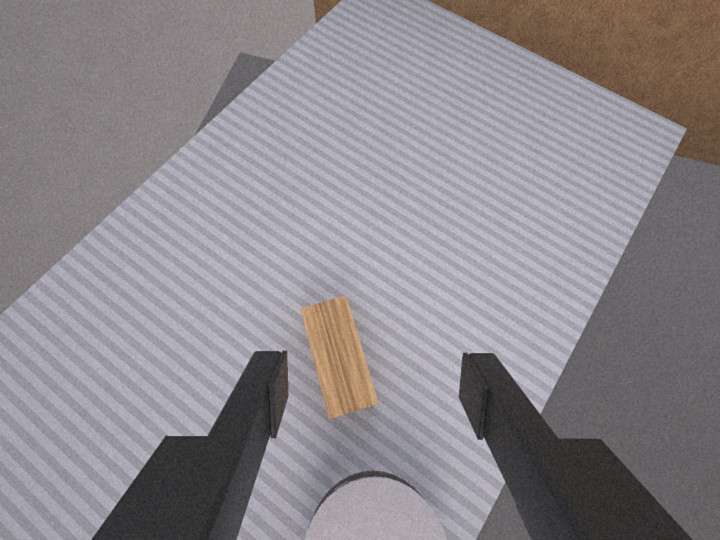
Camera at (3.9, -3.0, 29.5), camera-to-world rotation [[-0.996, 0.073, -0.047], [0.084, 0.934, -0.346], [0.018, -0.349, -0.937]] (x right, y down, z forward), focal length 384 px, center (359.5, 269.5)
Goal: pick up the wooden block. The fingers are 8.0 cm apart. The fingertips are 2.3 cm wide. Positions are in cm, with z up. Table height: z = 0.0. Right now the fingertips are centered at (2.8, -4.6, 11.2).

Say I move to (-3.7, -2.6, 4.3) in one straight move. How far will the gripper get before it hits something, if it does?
All the way

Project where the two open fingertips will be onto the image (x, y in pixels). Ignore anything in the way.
(411, 409) and (539, 410)

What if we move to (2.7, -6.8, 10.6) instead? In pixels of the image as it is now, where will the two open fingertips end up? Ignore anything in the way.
(290, 328) and (451, 330)

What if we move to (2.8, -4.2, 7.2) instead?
(298, 387) and (442, 388)

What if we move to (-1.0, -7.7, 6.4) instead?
(360, 323) and (490, 324)

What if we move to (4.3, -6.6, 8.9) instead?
(264, 341) and (414, 343)
